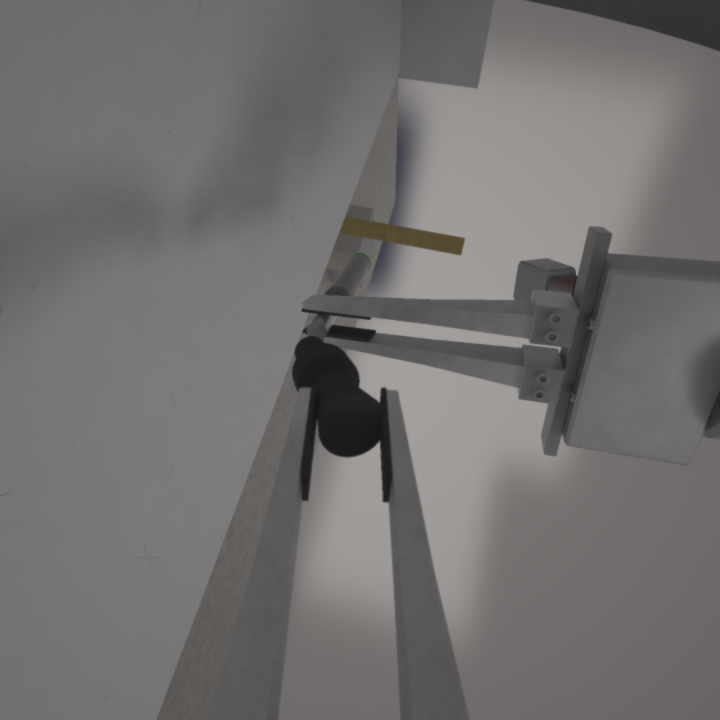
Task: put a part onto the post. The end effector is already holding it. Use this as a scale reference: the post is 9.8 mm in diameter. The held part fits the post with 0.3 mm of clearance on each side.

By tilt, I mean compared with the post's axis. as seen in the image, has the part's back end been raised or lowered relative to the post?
it's been raised.

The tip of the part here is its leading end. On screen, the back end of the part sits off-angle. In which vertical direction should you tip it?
Down

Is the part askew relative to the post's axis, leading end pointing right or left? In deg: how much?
25° left

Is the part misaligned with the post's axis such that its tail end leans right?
Yes

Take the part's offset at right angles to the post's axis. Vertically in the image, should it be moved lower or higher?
Higher

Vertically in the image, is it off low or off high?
Low

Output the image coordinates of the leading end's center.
[310, 351]

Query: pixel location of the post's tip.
[316, 331]

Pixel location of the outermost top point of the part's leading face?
[309, 336]

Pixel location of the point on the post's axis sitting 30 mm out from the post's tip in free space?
[300, 357]

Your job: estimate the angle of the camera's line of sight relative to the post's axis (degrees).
25

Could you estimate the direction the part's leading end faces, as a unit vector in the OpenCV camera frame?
[-0.30, -0.35, 0.89]

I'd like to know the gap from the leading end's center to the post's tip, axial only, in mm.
19.3

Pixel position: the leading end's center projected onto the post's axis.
[306, 347]

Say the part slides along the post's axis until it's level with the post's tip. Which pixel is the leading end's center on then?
[320, 335]

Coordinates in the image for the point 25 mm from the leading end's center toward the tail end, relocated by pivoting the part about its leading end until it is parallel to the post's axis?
[295, 376]
